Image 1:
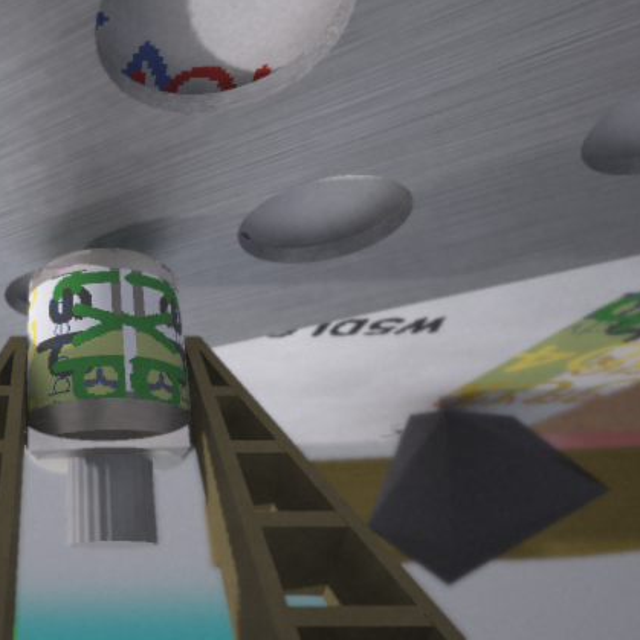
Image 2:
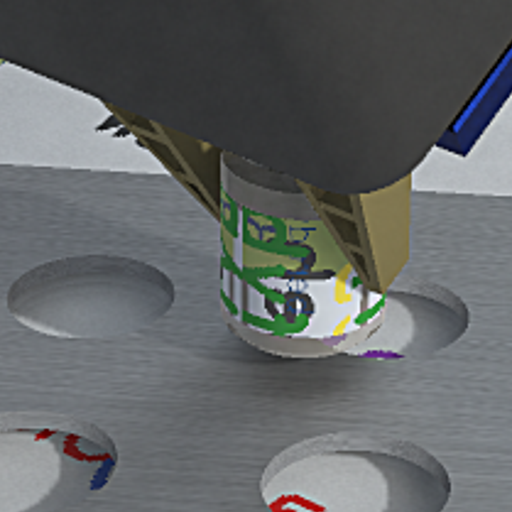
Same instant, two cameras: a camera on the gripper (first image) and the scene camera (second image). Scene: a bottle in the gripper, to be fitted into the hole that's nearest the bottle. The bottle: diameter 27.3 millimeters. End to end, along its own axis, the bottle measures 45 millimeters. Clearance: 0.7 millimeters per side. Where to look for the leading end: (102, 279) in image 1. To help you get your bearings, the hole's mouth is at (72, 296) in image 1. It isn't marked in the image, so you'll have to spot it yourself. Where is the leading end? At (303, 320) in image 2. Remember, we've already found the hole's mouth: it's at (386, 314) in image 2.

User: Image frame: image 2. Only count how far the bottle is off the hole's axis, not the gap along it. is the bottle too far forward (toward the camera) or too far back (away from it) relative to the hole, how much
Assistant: too far forward, 9 mm
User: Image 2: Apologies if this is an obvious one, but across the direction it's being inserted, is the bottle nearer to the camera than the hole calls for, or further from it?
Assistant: nearer
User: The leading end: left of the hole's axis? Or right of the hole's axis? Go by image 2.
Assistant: left
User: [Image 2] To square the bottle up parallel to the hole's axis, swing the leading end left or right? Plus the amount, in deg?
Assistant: 0.7° right
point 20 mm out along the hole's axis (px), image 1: (75, 387)
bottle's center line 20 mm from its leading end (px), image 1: (106, 383)
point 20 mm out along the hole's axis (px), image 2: (388, 211)
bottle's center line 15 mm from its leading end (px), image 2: (304, 242)
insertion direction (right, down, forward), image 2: [-0.04, 0.87, 0.49]
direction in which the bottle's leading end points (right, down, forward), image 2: [-0.05, 0.86, 0.51]
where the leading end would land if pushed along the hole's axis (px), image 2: (303, 341)
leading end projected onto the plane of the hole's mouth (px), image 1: (101, 259)
